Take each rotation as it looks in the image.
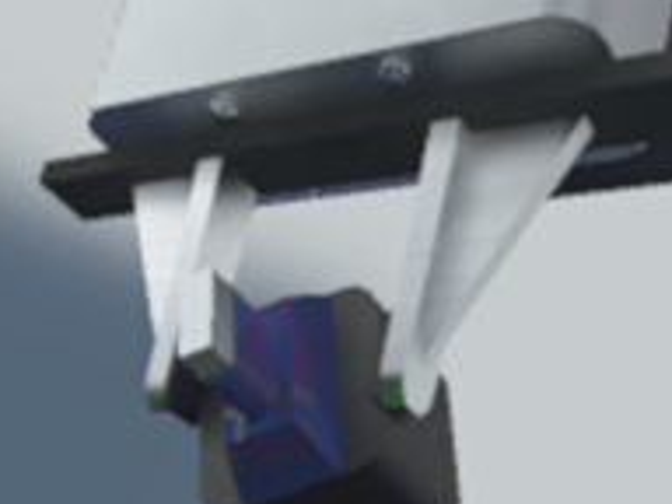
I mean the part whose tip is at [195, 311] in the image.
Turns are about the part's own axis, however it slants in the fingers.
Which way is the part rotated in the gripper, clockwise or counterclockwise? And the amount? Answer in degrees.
counterclockwise, 19°

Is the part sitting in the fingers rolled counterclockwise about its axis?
yes
